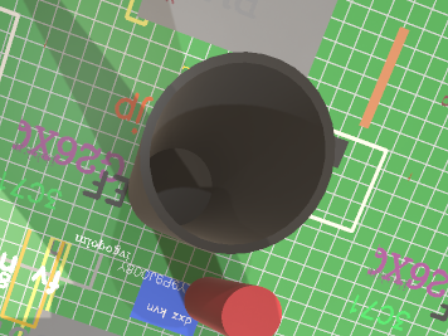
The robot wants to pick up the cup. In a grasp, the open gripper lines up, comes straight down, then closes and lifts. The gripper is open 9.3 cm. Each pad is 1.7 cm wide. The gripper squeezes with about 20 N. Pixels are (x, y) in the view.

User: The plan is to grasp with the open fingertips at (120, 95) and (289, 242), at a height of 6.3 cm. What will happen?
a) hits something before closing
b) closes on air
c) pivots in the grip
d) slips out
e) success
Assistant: e
